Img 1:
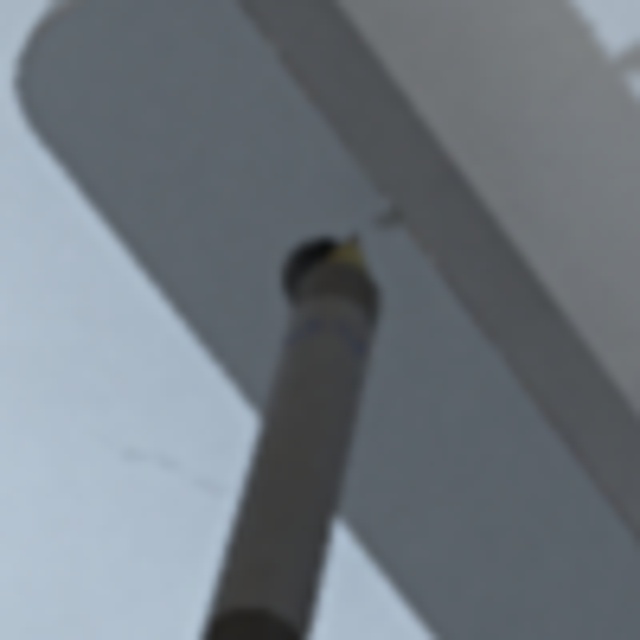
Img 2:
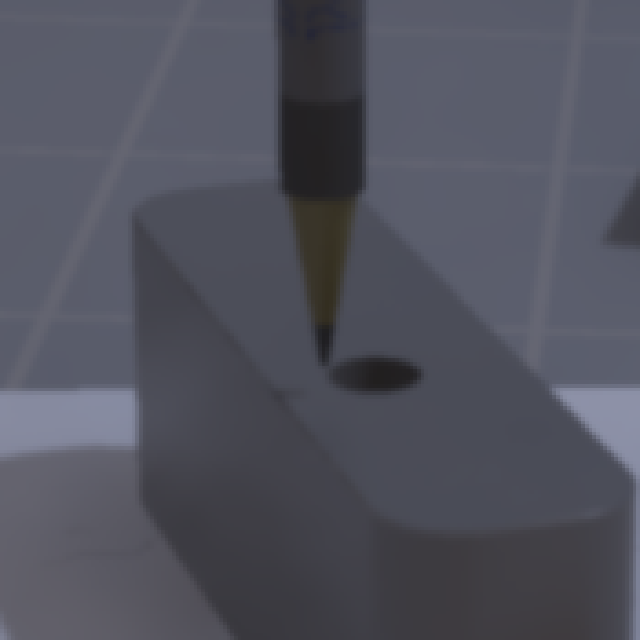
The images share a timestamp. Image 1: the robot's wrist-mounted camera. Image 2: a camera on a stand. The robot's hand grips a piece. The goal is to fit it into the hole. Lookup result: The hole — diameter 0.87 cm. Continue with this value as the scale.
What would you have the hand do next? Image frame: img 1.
Move the piece 2 mm left and 6 mm away from the camera. Then slide it straight in.
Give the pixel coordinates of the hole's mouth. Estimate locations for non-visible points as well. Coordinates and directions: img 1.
[325, 280]
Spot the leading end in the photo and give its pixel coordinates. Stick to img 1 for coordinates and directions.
[354, 237]
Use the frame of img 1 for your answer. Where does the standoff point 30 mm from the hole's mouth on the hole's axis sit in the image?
[295, 397]
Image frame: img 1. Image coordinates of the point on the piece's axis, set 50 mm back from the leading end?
[304, 441]
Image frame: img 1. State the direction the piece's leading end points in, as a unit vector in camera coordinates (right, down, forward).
[0.00, -0.47, 0.88]
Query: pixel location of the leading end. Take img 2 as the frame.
[324, 365]
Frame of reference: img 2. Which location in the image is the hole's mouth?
[374, 374]
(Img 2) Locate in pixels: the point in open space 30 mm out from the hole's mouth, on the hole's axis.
[373, 65]
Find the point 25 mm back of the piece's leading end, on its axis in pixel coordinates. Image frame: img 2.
[321, 104]
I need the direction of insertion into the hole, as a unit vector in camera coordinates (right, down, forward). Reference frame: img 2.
[-0.05, 0.93, 0.37]
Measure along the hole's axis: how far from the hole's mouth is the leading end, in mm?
3 mm
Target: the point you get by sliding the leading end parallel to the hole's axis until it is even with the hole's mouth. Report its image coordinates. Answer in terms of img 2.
[324, 393]
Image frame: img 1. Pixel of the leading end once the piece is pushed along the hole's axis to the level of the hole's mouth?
[356, 227]
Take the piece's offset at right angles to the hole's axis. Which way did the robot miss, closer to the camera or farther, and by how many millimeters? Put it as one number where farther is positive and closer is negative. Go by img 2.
-4 mm
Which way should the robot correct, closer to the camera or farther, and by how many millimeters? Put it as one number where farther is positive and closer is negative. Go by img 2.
+4 mm
